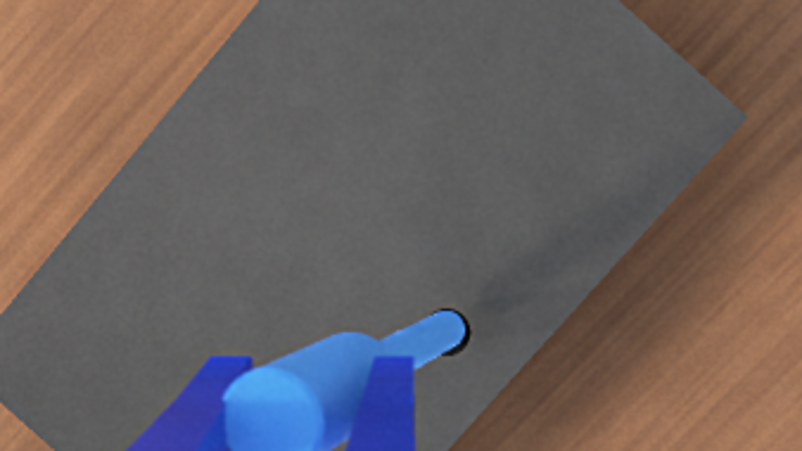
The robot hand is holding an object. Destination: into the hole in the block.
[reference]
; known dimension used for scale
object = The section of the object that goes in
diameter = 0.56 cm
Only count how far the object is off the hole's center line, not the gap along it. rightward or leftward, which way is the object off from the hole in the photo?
rightward

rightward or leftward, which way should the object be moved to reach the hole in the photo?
leftward

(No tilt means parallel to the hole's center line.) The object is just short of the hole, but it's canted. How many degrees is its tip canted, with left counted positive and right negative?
-6°

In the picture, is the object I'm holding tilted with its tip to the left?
No

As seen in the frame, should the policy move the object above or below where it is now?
Below

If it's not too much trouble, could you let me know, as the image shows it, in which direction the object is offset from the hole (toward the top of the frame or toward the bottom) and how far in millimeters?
Toward the top of the frame, 1.3 mm
